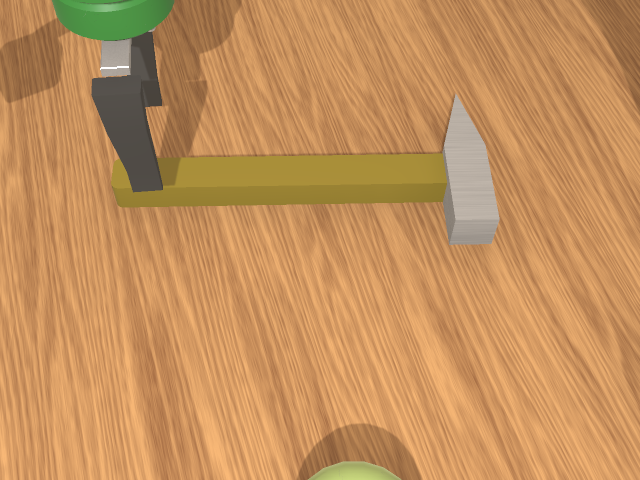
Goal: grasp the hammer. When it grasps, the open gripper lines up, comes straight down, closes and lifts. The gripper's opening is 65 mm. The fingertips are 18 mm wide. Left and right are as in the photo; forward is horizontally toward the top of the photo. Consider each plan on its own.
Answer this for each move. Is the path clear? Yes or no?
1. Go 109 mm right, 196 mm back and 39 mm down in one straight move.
No
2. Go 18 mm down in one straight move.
Yes
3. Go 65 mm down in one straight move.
No
